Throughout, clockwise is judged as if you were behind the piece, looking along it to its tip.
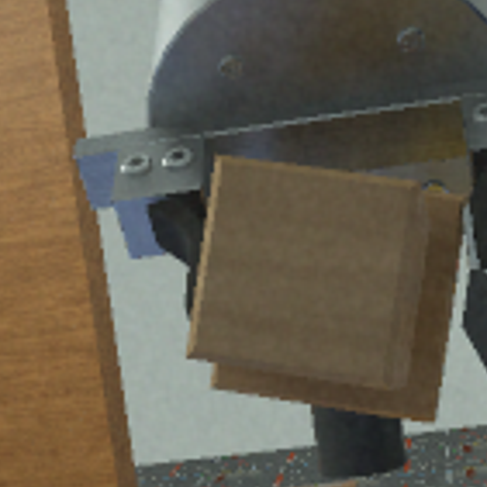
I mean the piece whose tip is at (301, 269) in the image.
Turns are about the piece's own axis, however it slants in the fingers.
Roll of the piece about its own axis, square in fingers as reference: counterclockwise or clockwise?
Counterclockwise
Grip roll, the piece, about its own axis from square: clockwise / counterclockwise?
Counterclockwise
